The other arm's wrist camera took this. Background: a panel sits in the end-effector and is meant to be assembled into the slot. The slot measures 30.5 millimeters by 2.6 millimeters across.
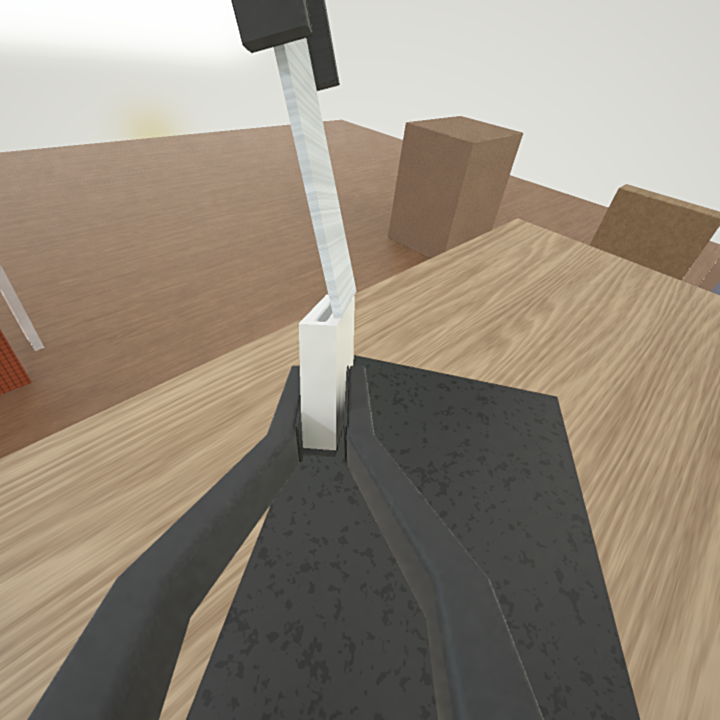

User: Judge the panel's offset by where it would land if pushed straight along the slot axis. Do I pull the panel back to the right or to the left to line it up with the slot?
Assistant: left
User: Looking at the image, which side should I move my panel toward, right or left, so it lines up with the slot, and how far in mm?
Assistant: Left, 4 mm
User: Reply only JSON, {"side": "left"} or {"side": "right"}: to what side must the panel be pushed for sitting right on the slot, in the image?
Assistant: {"side": "left"}
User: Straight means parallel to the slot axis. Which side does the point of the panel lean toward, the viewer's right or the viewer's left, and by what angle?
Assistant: The viewer's right, 12.5°
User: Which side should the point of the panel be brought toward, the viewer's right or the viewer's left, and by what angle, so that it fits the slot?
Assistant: The viewer's left, 12.5°
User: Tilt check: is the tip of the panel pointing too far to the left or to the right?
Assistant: right
